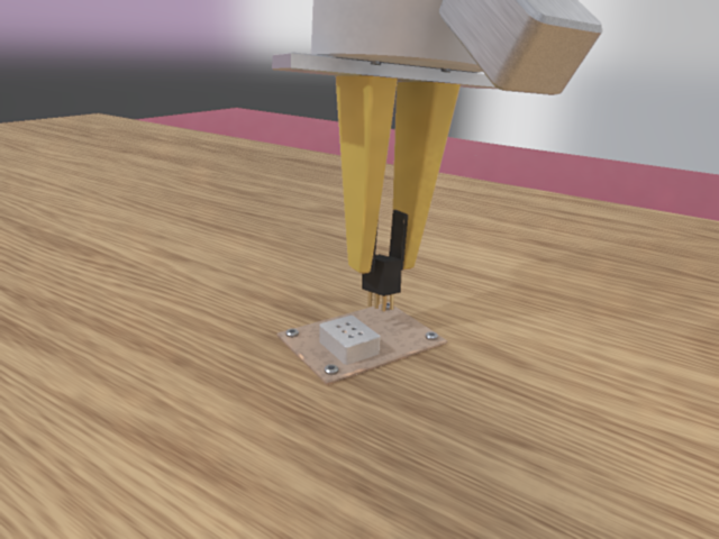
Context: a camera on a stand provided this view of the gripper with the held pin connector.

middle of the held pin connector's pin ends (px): (380, 307)
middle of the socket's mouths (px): (349, 329)
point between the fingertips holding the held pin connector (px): (381, 268)
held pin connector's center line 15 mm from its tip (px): (381, 277)
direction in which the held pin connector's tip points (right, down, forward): [-0.02, 0.98, 0.22]
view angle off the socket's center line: 60°
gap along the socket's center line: 1.4 mm
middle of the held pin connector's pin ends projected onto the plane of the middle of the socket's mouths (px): (380, 310)
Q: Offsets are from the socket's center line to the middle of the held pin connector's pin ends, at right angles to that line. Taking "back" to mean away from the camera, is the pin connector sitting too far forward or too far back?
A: too far back
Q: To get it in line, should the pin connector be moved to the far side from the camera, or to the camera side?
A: To the camera side, 20.9 mm.
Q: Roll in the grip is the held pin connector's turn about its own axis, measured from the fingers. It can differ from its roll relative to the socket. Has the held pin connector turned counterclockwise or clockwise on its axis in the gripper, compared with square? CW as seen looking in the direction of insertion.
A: counterclockwise
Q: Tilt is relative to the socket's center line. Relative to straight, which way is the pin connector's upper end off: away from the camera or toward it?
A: Its upper end is off away from the camera.
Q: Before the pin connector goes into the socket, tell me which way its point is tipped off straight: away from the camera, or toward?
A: Toward
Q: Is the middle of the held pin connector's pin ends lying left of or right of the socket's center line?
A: right
